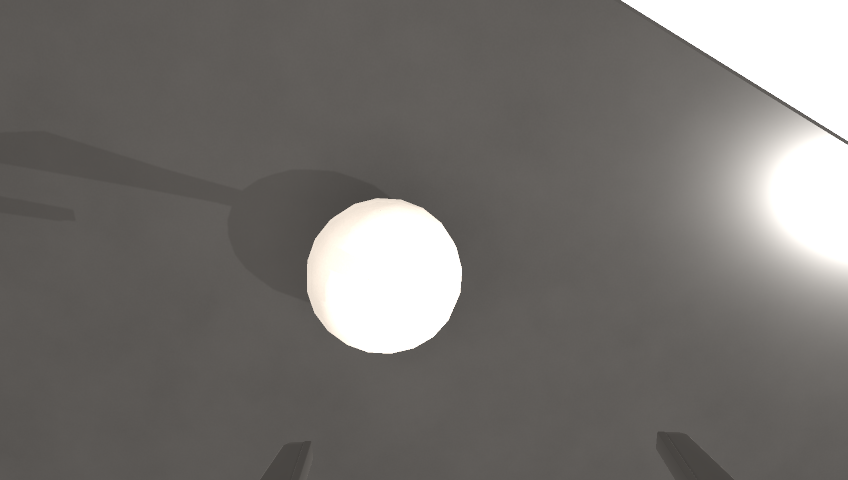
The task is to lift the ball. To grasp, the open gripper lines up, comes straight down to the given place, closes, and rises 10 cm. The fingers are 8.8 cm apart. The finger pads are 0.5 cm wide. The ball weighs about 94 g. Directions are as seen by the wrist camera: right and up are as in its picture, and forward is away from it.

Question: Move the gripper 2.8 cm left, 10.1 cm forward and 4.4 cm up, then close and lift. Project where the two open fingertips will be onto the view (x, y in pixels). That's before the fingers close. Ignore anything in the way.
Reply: (294, 263) and (495, 256)

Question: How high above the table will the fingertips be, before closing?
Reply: 3.1 cm

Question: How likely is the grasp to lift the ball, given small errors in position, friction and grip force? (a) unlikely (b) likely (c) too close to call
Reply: b
